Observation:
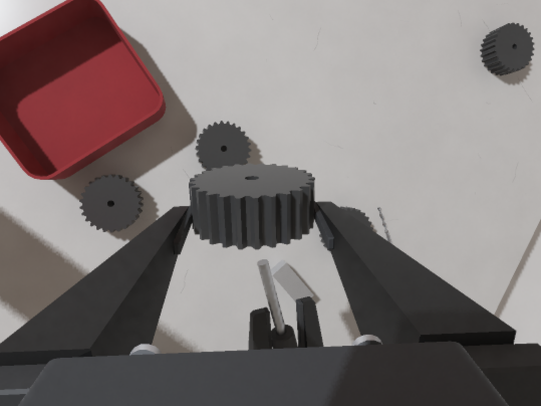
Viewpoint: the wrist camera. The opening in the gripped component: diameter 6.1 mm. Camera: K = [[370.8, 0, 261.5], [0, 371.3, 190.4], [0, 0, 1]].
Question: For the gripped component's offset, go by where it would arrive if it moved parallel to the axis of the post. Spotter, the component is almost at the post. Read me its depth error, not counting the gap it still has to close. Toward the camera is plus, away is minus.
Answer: +6 mm

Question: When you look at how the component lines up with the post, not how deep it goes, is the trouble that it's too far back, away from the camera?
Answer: No

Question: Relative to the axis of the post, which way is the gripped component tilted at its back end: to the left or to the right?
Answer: right

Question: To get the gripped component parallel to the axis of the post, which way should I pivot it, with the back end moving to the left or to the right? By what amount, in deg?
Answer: left, 12°
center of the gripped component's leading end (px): [253, 222]
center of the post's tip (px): [262, 262]
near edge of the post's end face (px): [263, 264]
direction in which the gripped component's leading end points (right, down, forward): [0.02, 0.95, 0.31]
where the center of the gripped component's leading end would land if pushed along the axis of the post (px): [265, 268]
